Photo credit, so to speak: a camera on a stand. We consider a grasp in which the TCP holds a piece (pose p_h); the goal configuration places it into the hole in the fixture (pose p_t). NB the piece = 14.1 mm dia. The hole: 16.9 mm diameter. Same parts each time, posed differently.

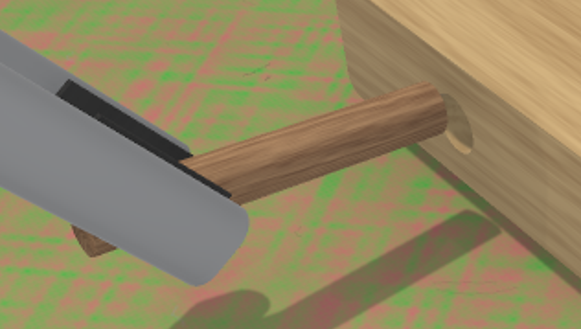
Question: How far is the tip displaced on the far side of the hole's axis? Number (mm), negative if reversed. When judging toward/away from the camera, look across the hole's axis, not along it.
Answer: -4.7

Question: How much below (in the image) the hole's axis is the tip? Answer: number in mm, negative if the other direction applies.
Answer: -6.1

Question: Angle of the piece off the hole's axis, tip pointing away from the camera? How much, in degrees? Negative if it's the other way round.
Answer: 6

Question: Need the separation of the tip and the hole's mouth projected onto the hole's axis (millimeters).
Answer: 6.2 mm

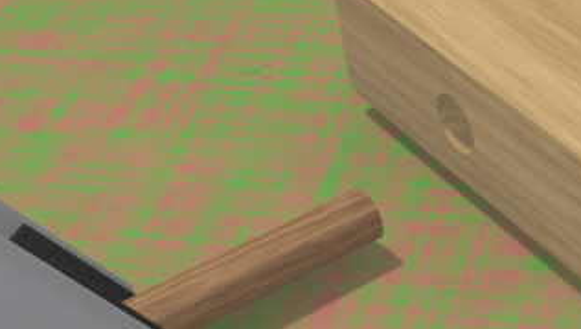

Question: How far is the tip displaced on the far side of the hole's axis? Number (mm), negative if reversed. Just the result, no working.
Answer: 8.2

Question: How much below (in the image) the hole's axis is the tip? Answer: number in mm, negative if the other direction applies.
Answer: 11.6

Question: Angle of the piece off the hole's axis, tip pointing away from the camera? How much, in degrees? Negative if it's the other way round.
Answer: 2

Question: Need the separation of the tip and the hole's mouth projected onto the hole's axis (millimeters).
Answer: 29.2 mm

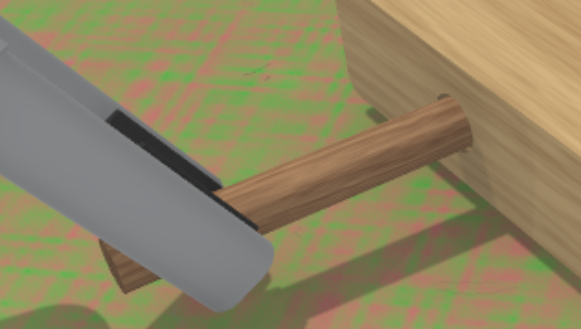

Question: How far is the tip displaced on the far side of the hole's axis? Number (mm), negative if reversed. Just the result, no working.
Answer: -4.0

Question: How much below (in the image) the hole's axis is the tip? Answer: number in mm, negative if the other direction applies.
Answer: -0.1

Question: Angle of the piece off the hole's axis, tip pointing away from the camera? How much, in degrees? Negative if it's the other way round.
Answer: -4

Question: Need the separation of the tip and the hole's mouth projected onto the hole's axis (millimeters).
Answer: 0.7 mm

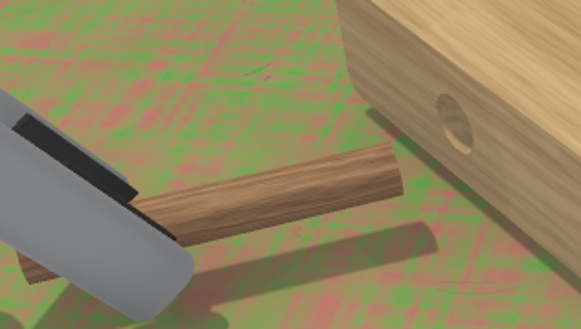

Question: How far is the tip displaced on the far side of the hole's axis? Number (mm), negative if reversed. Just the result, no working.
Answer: 3.4

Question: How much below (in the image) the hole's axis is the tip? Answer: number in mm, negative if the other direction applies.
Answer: 4.3

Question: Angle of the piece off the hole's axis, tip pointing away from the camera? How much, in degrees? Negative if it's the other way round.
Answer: -15

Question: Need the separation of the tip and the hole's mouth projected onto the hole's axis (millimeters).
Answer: 18.7 mm
